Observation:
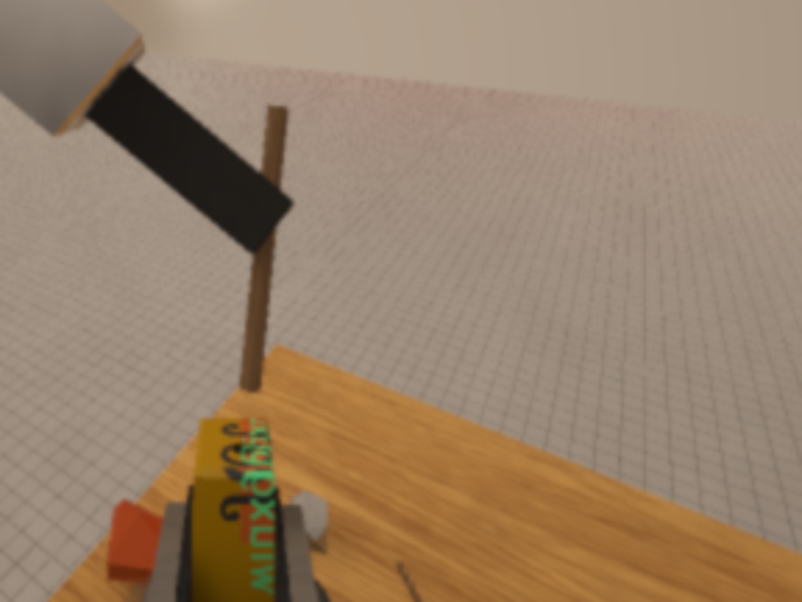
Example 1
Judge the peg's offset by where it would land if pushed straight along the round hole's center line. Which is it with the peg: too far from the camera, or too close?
Too far from the camera, 2 mm.
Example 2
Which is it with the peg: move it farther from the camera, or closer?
Move it closer to the camera, 2 mm.
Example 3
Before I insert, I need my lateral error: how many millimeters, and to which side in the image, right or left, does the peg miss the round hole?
1 mm, right
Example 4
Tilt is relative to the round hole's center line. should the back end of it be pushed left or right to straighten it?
left
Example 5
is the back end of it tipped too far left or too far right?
right
